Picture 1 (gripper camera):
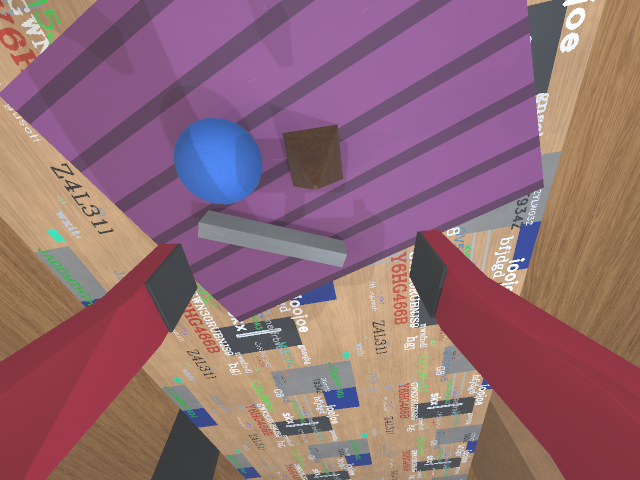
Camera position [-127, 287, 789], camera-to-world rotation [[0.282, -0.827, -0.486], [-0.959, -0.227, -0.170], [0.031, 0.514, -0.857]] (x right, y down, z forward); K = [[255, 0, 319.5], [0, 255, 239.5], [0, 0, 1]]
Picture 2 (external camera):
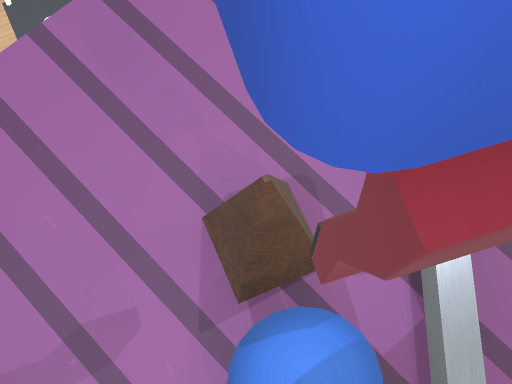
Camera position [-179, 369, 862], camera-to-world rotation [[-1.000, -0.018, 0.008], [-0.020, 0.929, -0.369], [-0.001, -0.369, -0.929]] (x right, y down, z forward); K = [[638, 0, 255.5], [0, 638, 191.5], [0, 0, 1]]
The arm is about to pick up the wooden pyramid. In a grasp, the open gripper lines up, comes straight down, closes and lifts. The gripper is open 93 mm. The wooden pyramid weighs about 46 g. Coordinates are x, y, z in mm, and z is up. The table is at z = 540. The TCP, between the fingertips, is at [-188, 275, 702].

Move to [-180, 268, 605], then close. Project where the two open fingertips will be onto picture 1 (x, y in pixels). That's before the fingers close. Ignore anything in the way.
[254, 180] and [381, 174]

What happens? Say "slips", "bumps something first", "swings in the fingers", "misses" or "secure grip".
secure grip

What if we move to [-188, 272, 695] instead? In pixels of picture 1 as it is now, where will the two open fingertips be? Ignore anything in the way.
[202, 259] and [413, 248]

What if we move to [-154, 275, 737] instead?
[133, 245] and [529, 225]

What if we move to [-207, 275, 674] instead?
[209, 263] and [379, 254]

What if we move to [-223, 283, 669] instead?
[196, 275] and [354, 267]

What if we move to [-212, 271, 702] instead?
[196, 307] and [396, 297]

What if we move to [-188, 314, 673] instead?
[128, 214] and [319, 204]

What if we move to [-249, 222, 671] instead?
[287, 326] and [425, 318]

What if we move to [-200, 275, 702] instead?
[189, 287] and [400, 276]
